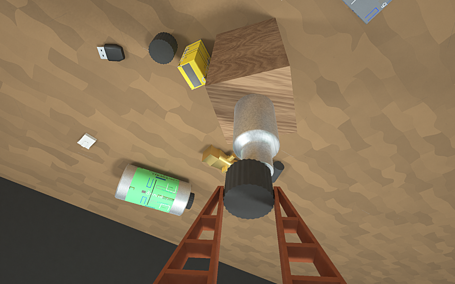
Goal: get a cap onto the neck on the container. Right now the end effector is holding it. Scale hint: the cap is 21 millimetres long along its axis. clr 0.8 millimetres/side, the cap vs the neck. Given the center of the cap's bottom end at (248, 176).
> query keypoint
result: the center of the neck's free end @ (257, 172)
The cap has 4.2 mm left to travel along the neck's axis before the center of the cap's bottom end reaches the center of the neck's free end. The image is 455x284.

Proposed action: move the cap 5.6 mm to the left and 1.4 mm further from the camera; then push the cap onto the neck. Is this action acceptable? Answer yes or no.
No. That move goes the wrong way. Tilt the cap's back end 10° further from the camera, pivoting on its leading end. Move the cap 5.6 mm to the right and 1.4 mm further from the camera. Then guide it straight on.

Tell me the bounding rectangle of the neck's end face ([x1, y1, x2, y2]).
[241, 162, 273, 181]

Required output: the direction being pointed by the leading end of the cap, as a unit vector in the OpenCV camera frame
[0.08, -0.56, 0.83]

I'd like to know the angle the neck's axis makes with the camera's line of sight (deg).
51

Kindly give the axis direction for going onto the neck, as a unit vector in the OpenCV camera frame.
[0.07, -0.69, 0.72]

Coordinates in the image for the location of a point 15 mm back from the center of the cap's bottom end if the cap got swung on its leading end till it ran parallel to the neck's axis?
(248, 197)

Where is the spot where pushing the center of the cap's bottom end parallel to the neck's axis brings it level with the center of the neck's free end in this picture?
(248, 171)

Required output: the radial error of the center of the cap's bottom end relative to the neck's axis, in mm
5.7
